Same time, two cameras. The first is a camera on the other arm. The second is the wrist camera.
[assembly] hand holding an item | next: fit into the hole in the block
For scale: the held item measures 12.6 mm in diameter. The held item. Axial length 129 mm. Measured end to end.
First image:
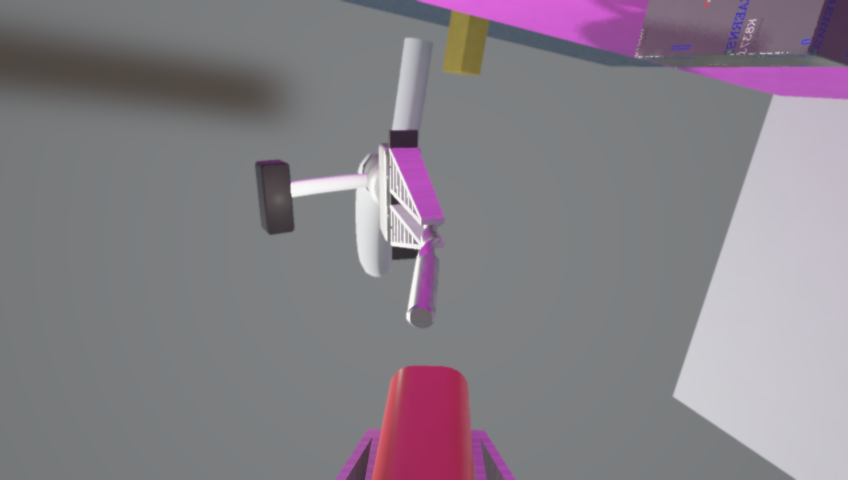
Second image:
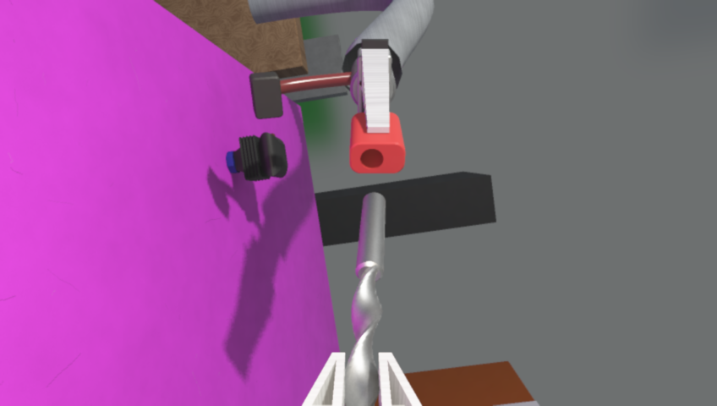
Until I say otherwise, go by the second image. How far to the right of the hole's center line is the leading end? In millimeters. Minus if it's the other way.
+0.3
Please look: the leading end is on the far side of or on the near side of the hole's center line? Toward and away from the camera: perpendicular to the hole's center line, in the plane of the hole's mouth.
near side
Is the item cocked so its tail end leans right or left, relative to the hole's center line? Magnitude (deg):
left, 4°
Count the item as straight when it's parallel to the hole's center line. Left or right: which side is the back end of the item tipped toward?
Left
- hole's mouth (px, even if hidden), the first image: (429,406)
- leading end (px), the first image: (420,317)
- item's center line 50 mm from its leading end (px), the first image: (427,270)
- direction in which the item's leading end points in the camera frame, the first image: [-0.06, 0.36, -0.93]
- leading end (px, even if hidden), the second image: (374,200)
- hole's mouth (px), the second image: (371,159)
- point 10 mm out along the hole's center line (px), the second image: (372,166)
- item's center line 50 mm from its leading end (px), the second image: (370,261)
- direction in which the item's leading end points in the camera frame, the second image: [0.07, -0.57, 0.82]
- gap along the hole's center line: 61.2 mm
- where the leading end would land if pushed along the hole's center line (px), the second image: (371,151)
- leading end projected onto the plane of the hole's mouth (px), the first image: (410,405)
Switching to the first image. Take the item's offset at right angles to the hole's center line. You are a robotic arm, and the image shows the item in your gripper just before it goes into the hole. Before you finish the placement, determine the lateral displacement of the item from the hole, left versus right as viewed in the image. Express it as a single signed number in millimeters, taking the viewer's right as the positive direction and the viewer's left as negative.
-6.2 mm
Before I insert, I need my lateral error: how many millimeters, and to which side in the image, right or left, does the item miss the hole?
6.2 mm, left
